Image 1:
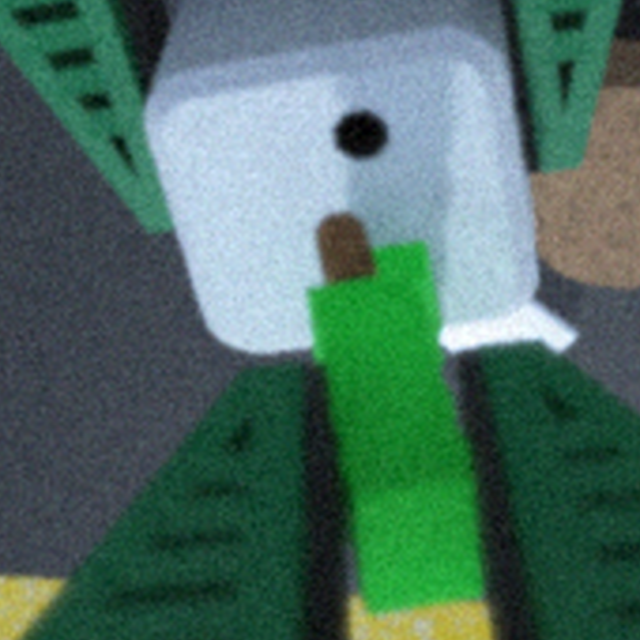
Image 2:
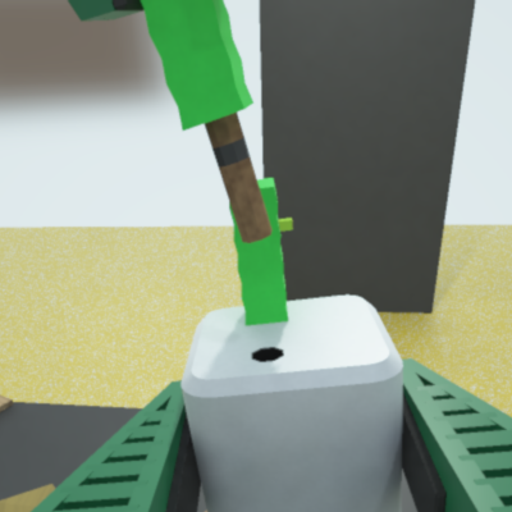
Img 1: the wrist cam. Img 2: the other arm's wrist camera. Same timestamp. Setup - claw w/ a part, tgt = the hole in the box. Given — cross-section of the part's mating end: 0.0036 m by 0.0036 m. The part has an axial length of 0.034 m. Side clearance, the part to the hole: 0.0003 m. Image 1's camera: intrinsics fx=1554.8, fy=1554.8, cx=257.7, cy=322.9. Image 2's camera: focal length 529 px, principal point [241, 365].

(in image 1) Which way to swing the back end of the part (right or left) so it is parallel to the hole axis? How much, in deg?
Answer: 10.0° left
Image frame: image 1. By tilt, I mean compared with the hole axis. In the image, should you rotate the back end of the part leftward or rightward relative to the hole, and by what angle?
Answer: Leftward, 10.0°
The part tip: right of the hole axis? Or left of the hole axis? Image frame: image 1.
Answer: left
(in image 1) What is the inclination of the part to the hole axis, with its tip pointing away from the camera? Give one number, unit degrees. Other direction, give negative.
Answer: 3.9
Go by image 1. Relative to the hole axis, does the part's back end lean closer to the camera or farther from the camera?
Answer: closer
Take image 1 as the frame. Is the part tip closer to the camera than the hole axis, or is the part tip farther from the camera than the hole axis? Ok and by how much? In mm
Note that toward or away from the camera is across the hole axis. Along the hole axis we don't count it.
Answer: 1 mm closer
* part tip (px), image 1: [339, 233]
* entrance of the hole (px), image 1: [360, 135]
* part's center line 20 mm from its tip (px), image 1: [380, 394]
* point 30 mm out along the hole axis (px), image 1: [340, 360]
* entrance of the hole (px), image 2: [267, 354]
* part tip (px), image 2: [257, 237]
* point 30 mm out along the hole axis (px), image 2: [239, 116]
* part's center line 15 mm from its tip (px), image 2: [217, 106]
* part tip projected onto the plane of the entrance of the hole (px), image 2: [271, 358]
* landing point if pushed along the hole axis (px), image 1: [351, 121]
